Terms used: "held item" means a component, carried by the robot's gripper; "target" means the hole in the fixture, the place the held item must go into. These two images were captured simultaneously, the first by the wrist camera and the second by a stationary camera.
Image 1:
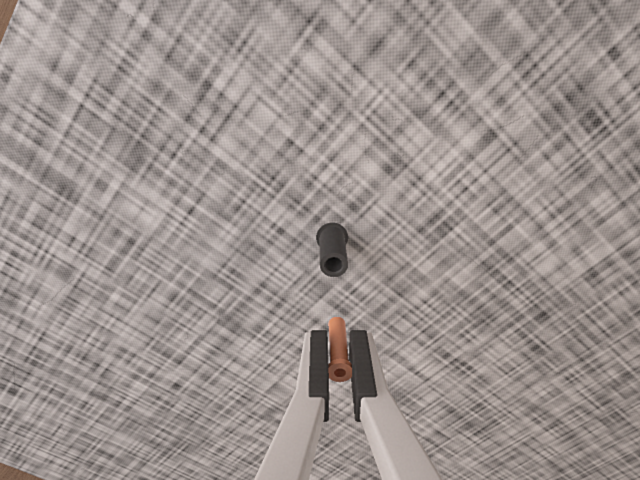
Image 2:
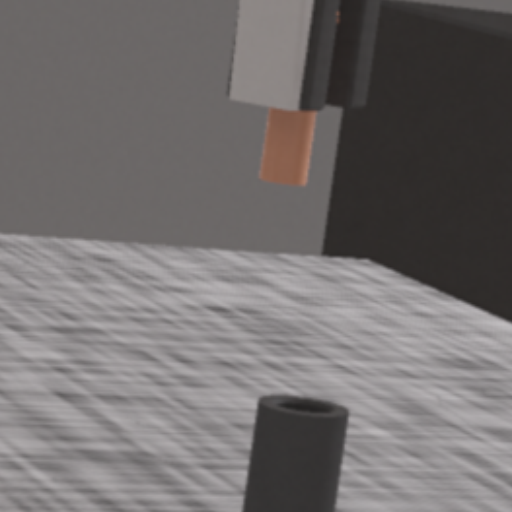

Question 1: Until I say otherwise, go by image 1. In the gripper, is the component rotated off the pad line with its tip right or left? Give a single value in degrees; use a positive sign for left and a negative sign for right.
0
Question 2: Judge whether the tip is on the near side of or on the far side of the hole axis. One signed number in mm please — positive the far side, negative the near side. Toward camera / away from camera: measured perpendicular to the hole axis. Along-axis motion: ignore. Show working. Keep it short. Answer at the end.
Image 1: tip at (337, 323), hole at (333, 265)
Image 2: tip at (282, 181), hole at (303, 405)
Let g be the gap along the axis, d the offset away from image 1's camera, and s the offset to the right in image 1
s ≈ -0.3 mm
In image 1 it looks 23.5 mm out along the axis: 0.52 g + 0.85 d = 23.5
In image 2 it looks 31.7 mm out along the axis: 0.98 g + 0.06 d - 0.18 s = 31.7
Solving: g = 31.8 mm, d = 8.2 mm
Final answer: 8.2
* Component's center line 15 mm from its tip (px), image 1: (338, 350)
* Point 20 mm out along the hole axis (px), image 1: (335, 289)
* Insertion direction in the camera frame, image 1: [0.00, -0.46, 0.89]
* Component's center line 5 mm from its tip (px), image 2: (287, 147)
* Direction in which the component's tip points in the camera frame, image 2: [-0.15, 0.98, 0.10]
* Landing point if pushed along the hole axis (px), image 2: (252, 394)
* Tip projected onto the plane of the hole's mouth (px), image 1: (334, 279)
